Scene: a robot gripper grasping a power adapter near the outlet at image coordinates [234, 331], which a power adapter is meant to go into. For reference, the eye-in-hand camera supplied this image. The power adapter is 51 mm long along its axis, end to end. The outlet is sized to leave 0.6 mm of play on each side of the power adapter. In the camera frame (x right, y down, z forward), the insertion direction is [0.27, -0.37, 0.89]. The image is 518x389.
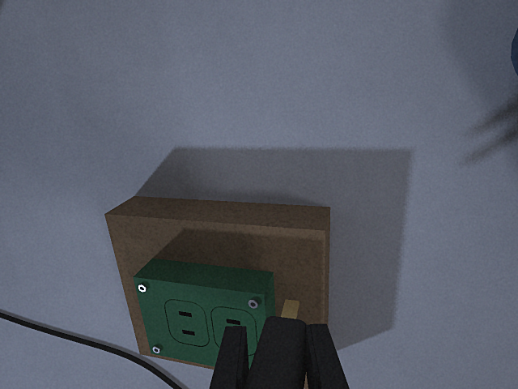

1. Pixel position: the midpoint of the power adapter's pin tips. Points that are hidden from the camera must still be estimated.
(292, 312)
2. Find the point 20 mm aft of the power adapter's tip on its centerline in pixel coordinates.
(285, 347)
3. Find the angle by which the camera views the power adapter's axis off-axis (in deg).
42
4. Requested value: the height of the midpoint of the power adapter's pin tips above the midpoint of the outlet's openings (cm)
0.66
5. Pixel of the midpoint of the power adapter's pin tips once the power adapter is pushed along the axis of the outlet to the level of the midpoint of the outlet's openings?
(295, 302)
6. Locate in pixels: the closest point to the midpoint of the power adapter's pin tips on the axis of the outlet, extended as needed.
(229, 341)
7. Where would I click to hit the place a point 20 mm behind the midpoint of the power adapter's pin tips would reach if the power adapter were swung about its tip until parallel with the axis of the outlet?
(283, 347)
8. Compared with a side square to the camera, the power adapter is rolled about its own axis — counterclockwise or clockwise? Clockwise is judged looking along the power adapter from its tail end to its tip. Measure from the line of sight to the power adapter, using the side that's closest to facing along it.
counterclockwise
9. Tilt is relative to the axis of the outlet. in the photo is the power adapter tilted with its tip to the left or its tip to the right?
left
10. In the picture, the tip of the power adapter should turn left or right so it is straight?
right
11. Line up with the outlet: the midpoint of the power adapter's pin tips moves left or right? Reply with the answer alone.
left
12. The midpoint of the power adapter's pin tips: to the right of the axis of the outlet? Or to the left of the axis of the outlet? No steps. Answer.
right
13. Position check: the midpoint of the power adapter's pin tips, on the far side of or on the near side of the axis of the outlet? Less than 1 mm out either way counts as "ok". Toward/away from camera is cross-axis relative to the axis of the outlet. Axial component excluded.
near side
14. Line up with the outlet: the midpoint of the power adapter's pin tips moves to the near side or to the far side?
far side
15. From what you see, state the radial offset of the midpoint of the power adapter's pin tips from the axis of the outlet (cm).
4.03
